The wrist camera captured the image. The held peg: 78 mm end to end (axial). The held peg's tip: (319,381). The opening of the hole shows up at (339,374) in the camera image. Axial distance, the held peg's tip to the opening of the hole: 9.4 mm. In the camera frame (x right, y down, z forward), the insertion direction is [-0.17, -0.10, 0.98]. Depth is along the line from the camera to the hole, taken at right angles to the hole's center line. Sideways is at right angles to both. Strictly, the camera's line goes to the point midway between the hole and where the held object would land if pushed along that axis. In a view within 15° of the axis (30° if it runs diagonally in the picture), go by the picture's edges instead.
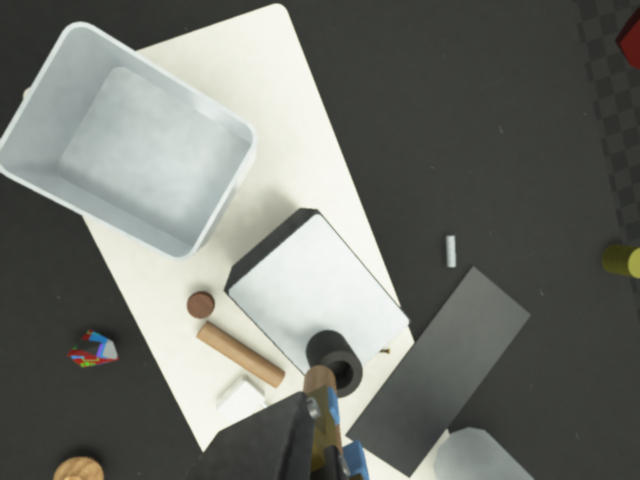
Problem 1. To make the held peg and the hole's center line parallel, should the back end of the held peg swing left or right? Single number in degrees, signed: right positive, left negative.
7

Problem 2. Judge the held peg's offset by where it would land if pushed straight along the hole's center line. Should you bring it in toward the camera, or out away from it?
Out away from it

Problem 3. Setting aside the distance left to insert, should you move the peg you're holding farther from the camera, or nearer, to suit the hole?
Farther

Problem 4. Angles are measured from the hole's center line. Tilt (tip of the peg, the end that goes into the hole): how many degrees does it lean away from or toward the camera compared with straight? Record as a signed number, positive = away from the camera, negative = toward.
9°

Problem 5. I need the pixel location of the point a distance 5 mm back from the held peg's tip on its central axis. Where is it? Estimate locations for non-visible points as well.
(319,384)

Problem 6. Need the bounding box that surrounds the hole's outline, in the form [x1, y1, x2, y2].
[324, 360, 353, 389]

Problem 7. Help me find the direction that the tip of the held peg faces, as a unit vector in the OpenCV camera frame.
[0.00, 0.00, 1.00]

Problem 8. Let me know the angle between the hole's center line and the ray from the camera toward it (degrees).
28°

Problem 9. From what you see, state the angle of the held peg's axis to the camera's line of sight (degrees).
21°

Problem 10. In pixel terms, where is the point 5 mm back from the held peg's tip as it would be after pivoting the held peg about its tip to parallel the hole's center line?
(321,385)

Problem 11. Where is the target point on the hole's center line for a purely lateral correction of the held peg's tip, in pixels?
(343,383)

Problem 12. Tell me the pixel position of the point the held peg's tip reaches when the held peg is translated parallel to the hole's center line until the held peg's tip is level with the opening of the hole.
(316,372)
